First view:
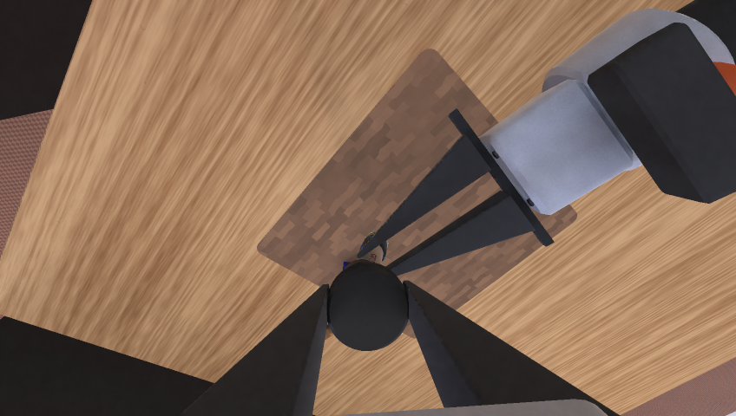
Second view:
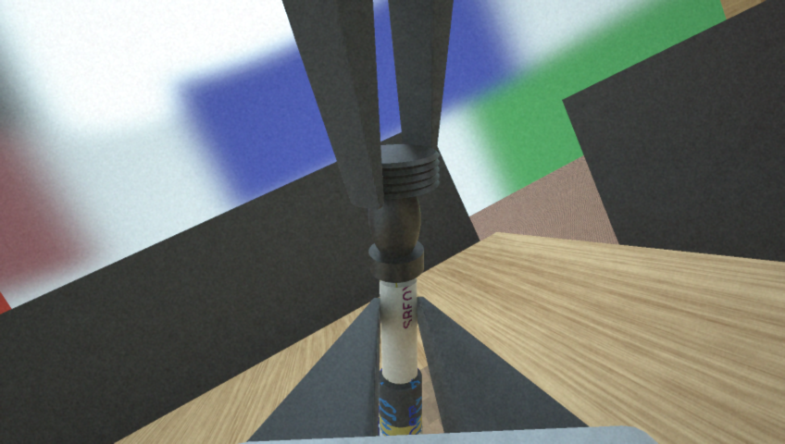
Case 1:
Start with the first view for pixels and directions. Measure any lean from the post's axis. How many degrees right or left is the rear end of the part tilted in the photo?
8.9° right.
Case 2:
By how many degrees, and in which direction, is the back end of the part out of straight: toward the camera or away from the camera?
9.8°, toward the camera
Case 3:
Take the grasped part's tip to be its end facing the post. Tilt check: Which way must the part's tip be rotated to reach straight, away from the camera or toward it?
The tip must be rotated 9.8° toward the camera.
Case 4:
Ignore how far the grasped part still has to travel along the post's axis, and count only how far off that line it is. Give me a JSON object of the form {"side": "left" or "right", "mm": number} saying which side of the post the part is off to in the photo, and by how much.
{"side": "left", "mm": 1.1}
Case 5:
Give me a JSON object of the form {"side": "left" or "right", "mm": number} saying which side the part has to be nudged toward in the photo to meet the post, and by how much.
{"side": "right", "mm": 1.1}
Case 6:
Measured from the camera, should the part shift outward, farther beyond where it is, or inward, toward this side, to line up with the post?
Inward
